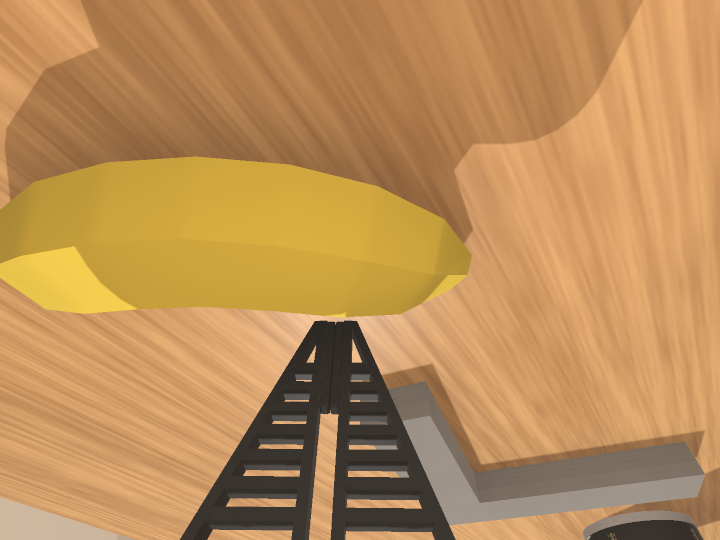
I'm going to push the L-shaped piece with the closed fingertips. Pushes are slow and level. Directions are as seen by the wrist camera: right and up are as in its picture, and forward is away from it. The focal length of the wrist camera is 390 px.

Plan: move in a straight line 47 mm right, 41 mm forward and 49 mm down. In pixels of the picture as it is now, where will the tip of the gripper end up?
(455, 428)

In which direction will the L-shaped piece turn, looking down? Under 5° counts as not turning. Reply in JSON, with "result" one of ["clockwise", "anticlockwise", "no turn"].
{"result": "no turn"}
